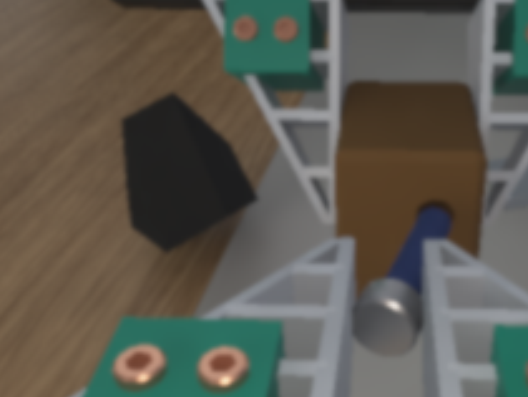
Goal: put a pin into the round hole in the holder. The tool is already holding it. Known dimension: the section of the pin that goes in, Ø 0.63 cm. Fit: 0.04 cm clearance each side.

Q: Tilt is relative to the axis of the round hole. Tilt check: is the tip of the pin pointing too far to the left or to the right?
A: right
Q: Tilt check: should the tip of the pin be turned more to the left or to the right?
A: left
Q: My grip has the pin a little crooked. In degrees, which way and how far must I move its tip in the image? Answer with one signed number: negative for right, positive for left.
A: 16.2°
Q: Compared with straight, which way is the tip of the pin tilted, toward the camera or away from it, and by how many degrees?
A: Away from the camera, 4.5°
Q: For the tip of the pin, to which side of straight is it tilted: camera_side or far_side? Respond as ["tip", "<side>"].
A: ["tip", "far_side"]
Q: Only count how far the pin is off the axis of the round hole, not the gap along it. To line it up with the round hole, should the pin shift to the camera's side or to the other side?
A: the other side
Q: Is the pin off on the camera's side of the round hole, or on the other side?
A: the camera's side
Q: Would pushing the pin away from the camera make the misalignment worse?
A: No
